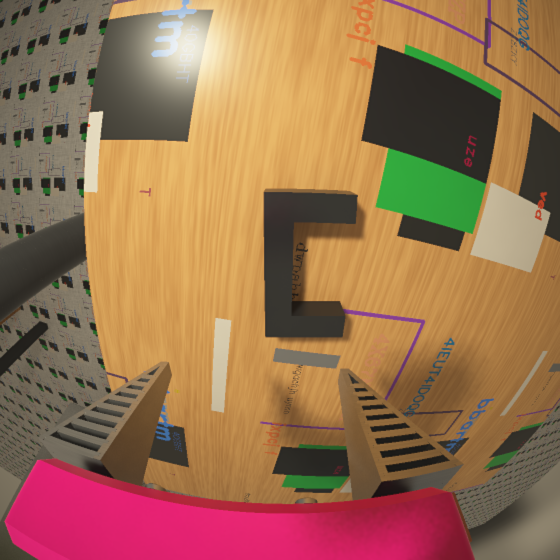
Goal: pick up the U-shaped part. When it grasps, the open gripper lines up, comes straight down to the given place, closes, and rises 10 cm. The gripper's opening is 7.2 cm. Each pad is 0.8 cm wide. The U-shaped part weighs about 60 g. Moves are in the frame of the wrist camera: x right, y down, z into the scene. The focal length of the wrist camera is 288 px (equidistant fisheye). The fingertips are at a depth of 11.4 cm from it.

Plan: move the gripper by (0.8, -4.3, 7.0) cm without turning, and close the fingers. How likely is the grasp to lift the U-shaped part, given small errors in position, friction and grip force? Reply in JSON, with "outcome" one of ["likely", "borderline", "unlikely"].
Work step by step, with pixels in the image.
Open fingertips: (219, 272) and (330, 274)
Their height above the table: 1.7 cm
Way in: clear.
The fingers overlap it by 0.4 cm from their tips.
Width at the pads: 1.7 cm
Once gripped, the pads press on it head-on.
Weight: about 60 g
Center of mass: (296, 266), 1.3 cm horizontally from the middle of where it's gripped
The pads can hold that.
Answer: {"outcome": "likely"}
